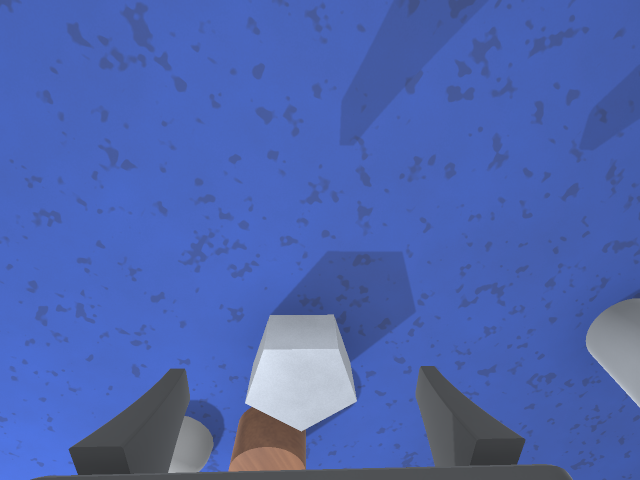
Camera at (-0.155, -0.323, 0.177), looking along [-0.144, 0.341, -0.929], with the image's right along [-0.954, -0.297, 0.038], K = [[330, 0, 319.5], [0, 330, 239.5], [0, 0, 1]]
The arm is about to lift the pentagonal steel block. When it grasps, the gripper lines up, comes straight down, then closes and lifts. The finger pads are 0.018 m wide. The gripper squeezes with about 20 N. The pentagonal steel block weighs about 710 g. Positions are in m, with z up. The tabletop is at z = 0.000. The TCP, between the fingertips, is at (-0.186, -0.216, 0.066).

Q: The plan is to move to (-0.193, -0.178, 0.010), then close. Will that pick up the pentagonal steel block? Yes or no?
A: Yes
